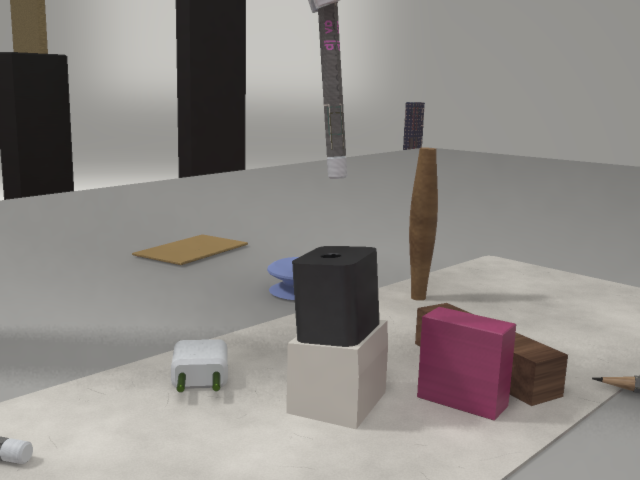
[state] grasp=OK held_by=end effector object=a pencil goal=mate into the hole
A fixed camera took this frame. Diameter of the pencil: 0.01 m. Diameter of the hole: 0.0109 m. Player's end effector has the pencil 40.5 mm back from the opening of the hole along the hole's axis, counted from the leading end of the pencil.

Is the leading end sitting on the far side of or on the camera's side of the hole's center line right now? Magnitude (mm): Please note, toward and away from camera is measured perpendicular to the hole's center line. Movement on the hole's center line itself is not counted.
Unclear from this view: probably between 5 mm to the camera's side and 6 mm to the far side. I'd look again from closer, or from another side.
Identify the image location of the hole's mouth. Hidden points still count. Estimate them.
[331, 255]
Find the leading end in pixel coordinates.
[337, 178]
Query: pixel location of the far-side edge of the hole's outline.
[331, 253]
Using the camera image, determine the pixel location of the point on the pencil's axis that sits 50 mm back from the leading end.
[332, 79]
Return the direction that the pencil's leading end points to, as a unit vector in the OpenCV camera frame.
[0.06, 0.99, 0.15]
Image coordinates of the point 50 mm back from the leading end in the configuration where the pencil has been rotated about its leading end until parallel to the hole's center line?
[332, 78]
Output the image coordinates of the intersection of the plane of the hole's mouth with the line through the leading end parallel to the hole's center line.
[341, 254]
